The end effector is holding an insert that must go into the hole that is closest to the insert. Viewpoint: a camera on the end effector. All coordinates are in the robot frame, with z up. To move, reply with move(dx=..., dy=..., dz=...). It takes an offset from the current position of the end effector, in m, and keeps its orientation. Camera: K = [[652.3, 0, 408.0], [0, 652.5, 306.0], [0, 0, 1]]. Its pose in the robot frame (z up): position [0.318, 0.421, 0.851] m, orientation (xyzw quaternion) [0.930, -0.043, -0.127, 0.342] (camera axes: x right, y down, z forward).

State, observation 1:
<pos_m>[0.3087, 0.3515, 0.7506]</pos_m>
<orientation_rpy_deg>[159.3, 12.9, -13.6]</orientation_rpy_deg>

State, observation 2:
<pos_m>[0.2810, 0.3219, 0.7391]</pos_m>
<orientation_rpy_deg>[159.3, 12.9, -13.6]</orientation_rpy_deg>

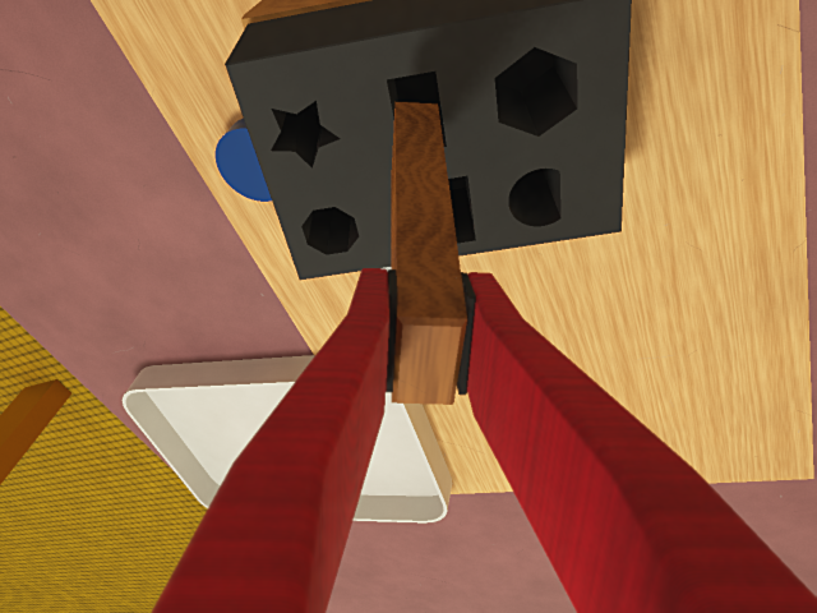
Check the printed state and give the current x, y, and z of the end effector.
[0.2810, 0.3219, 0.7391]
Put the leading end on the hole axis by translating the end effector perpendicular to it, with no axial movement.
move(dx=0.0019, dy=-0.0003, dz=-0.0004)
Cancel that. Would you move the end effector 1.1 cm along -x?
move(dx=-0.0110, dy=0.0000, dz=0.0000)
